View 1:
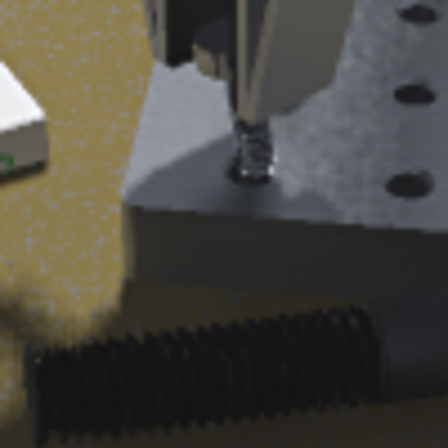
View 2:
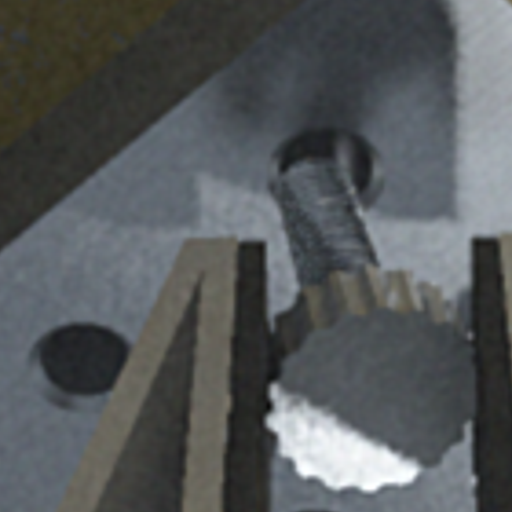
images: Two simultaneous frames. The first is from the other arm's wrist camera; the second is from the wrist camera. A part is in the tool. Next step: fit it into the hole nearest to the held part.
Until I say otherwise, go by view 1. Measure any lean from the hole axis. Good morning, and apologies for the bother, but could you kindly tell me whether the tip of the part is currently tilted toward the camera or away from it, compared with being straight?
Toward
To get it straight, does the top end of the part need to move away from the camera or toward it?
Toward
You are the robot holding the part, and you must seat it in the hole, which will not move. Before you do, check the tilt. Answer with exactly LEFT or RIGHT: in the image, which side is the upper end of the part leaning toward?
LEFT
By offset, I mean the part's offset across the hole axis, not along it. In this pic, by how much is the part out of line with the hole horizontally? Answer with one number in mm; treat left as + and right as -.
-1.2 mm
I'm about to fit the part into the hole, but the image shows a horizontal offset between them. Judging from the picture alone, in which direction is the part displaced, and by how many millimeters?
Right, 1.2 mm.
